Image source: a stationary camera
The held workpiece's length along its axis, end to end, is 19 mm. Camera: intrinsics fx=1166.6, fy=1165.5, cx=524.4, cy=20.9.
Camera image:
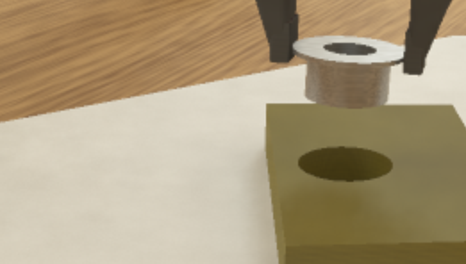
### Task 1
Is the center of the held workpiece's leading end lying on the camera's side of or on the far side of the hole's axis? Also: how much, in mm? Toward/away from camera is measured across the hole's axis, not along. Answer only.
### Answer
2.3 mm to the far side

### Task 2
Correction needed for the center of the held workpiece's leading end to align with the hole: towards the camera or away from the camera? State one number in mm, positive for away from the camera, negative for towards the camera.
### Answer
-2.3

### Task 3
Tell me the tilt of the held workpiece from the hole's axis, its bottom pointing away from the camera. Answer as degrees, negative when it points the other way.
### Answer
-3

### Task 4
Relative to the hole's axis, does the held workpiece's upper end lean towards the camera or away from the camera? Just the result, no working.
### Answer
Away

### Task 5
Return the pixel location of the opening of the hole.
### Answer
(345, 163)

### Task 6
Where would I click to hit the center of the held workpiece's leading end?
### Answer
(346, 96)

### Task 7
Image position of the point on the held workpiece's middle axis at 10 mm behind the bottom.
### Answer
(348, 71)

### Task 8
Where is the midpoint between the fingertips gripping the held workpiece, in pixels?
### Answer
(348, 63)

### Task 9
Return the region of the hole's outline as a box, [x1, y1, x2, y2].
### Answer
[297, 146, 393, 181]

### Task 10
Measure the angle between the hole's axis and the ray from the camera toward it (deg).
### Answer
69

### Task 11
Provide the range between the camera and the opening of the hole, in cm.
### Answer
45.7 cm

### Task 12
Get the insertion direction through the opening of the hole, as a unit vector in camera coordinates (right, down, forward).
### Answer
[-0.09, 0.97, 0.24]

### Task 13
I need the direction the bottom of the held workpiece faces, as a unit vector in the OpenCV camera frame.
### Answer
[-0.10, 0.98, 0.19]

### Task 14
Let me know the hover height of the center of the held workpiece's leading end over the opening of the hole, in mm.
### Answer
26.2

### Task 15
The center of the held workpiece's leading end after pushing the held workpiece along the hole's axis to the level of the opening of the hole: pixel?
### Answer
(343, 161)

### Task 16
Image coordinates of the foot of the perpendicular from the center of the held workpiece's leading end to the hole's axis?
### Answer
(349, 98)
